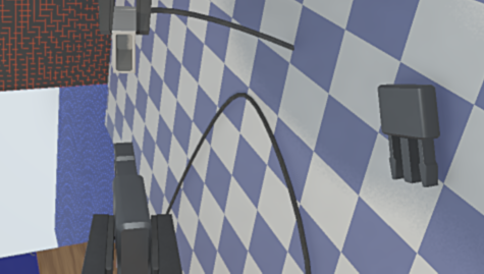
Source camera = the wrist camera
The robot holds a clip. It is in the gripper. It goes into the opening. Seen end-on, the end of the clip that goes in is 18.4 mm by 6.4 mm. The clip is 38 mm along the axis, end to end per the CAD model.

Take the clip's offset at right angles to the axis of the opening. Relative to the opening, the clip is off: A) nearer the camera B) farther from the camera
B
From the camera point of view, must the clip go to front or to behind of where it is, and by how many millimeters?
To front, 6 mm
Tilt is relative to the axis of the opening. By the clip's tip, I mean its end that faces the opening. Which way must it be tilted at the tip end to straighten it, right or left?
right
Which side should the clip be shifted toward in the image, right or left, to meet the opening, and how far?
Left, 1 mm
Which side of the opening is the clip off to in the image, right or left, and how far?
Right, 1 mm
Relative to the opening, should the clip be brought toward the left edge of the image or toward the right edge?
It should be brought toward the left edge.
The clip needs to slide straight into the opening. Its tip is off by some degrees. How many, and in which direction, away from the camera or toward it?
5 degrees, away from the camera.
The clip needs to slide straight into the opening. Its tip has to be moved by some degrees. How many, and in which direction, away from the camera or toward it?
5 degrees, toward the camera.
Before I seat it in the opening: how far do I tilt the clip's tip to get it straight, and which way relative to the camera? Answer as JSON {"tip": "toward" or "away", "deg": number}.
{"tip": "toward", "deg": 5}
